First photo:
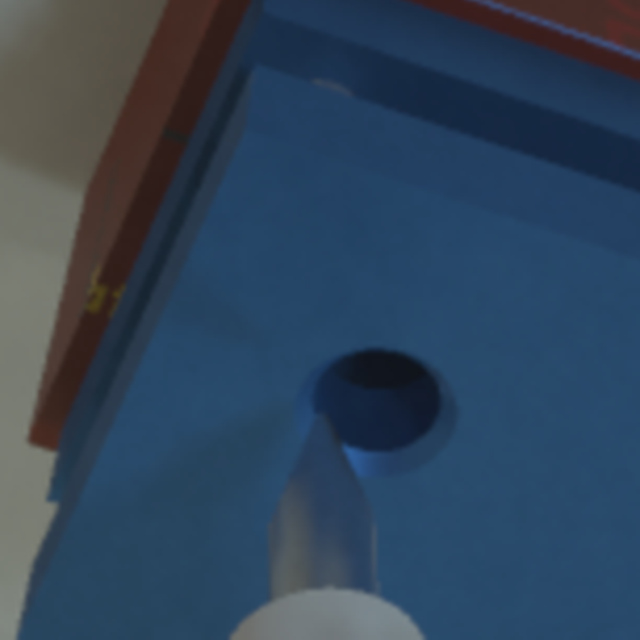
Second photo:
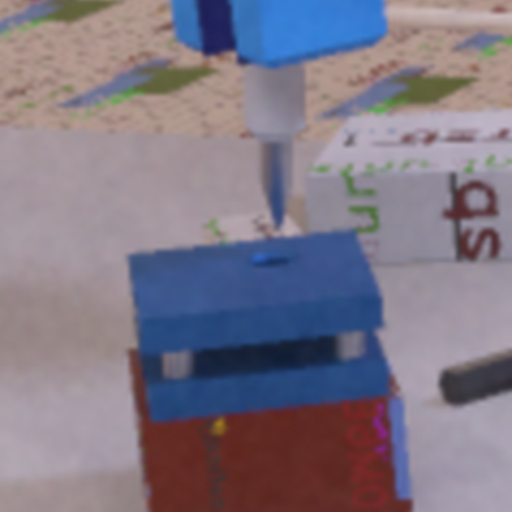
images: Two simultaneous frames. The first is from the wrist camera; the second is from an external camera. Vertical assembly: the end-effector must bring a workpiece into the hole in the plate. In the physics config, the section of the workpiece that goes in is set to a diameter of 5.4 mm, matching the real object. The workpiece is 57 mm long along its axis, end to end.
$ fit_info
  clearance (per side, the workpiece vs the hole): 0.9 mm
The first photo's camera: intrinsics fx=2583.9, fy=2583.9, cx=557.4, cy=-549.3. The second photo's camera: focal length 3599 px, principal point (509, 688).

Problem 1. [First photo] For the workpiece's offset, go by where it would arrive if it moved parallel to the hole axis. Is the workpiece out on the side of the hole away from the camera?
No

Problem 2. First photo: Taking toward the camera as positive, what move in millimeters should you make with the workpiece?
-3 mm

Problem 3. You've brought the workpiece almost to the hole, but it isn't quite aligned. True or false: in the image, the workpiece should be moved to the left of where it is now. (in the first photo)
False

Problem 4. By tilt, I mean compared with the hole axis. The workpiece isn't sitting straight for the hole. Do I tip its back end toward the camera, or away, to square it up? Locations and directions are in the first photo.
Away

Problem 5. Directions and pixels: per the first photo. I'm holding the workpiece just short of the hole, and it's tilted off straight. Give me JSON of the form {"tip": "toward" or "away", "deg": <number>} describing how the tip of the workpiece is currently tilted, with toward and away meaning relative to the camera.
{"tip": "away", "deg": 3}

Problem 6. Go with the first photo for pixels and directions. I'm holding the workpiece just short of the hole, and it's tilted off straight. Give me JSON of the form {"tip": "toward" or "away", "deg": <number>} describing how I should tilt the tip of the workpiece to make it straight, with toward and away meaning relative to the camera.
{"tip": "toward", "deg": 3}

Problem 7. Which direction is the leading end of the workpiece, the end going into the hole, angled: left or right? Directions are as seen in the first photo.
left

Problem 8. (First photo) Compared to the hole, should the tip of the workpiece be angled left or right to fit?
Right.

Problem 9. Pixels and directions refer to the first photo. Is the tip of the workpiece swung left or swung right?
It's swung left.
